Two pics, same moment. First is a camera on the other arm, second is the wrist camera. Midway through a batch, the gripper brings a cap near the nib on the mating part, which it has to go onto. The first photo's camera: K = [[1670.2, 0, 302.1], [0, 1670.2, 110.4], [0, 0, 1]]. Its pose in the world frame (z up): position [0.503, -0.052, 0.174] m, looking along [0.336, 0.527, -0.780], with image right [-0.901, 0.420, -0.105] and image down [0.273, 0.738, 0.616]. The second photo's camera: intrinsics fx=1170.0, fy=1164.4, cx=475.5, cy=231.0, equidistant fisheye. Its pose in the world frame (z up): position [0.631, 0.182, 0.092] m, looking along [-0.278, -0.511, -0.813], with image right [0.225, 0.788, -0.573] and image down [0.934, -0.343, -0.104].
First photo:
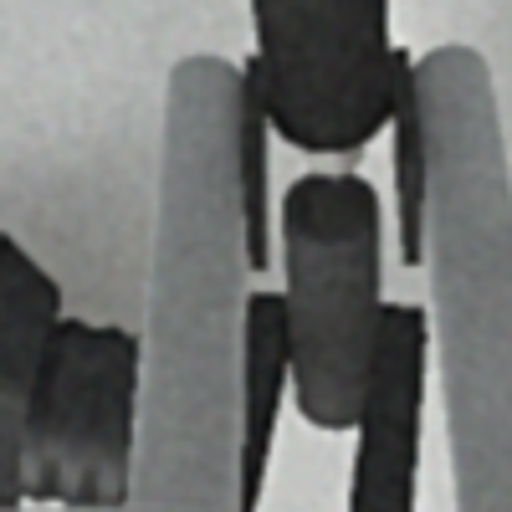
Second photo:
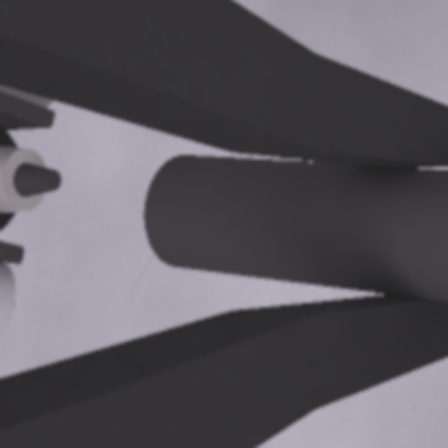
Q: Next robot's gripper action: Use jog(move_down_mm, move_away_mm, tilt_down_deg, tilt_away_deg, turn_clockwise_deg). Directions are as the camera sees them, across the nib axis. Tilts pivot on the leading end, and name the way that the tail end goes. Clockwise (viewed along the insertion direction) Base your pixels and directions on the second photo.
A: jog(-3.4, -7.1, -2, 2, 0)
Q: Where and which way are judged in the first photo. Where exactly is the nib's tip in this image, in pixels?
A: (337, 177)
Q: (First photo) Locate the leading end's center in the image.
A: (330, 204)
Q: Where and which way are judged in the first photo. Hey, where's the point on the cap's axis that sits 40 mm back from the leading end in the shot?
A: (336, 367)
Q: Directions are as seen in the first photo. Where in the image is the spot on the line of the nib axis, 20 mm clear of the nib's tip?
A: (347, 268)
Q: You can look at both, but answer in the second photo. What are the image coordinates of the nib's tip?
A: (54, 180)
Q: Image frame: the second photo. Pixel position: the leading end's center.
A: (180, 210)
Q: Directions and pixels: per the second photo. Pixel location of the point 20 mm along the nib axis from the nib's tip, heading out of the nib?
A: (174, 182)
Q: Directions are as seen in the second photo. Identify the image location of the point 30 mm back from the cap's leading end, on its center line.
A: (388, 230)
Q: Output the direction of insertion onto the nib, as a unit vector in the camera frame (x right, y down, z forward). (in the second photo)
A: [-0.91, -0.04, 0.42]
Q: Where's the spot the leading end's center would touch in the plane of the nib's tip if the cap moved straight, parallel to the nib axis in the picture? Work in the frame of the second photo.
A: (91, 207)
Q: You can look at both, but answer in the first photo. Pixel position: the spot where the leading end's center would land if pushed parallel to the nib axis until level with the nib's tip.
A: (322, 133)
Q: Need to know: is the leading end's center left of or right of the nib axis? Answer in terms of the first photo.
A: left
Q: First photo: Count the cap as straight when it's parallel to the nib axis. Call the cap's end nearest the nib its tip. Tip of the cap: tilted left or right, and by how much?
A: Right by 3°
